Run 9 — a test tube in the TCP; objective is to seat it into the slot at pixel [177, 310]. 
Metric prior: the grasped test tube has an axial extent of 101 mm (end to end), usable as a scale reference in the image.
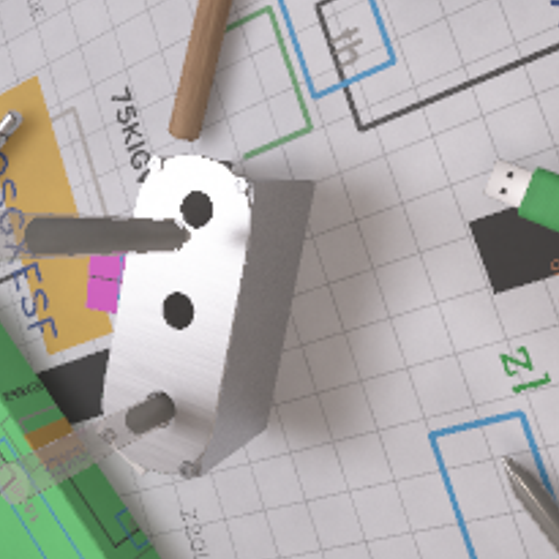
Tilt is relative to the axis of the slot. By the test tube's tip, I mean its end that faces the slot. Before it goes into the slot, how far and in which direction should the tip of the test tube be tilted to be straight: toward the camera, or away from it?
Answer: 2° toward the camera

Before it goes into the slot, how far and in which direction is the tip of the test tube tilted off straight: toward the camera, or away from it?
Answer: 2° away from the camera

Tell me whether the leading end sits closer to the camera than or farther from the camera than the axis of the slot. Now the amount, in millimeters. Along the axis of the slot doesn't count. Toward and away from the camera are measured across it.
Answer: 14.3 mm closer

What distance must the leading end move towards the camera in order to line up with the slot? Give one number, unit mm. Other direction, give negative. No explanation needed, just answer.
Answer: -14.3
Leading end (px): x=188, y=235
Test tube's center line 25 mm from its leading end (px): x=133, y=235
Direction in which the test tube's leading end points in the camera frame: [0.33, 0.06, 0.94]
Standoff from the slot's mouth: 8.5 mm
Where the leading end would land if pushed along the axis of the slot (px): x=205, y=233
